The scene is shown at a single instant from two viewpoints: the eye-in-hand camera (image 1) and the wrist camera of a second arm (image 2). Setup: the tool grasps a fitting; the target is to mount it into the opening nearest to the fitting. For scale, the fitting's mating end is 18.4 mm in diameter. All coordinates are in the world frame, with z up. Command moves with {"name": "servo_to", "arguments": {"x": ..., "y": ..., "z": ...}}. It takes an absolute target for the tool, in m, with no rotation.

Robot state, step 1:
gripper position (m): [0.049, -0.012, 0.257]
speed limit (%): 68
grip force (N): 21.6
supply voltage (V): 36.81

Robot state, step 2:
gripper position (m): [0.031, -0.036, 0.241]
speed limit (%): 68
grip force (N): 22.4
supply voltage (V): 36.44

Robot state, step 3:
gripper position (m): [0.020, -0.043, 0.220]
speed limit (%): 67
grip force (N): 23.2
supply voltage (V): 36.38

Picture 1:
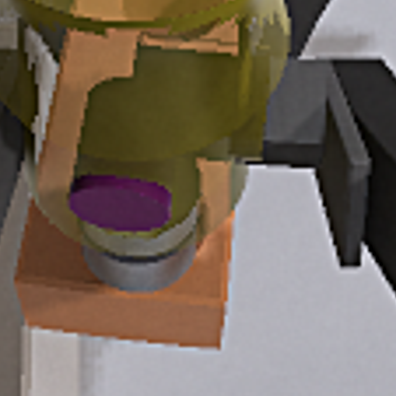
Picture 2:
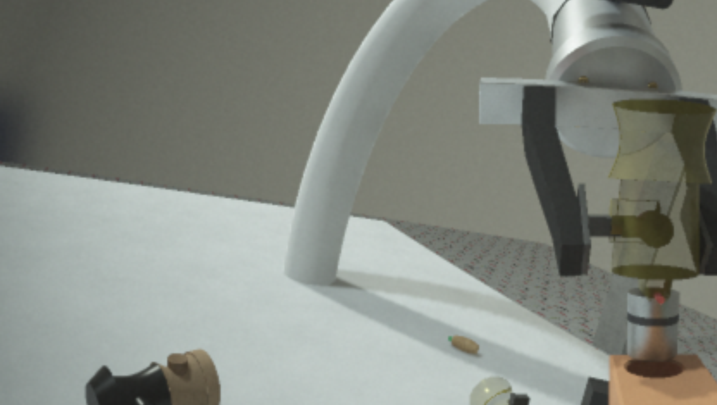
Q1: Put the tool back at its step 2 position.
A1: {"name": "servo_to", "arguments": {"x": 0.031, "y": -0.036, "z": 0.241}}
